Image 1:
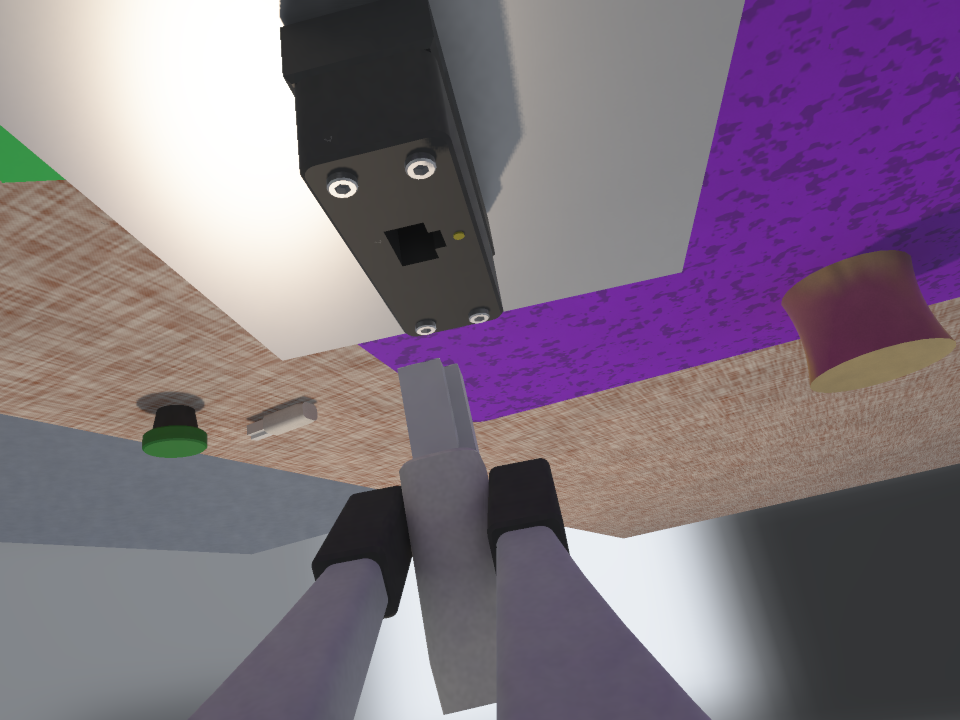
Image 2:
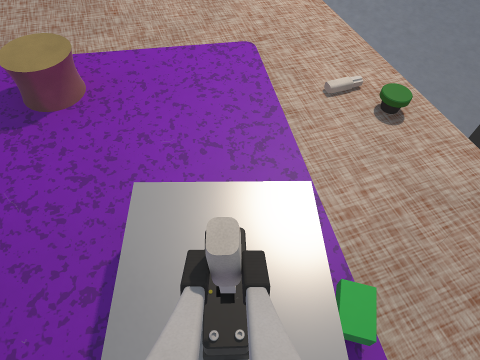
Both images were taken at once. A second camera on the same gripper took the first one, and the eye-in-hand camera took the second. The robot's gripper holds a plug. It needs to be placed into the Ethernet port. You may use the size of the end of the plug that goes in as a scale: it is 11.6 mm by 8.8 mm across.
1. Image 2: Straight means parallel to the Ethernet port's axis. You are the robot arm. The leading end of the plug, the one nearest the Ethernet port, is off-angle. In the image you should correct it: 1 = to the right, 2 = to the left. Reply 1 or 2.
2
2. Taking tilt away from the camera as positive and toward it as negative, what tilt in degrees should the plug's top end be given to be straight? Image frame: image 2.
+3°
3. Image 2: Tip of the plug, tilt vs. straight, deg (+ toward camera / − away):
-3°
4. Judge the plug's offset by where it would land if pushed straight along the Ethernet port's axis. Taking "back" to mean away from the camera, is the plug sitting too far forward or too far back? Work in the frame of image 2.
too far forward
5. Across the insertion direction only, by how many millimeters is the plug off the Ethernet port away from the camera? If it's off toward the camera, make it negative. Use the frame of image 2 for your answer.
-4 mm
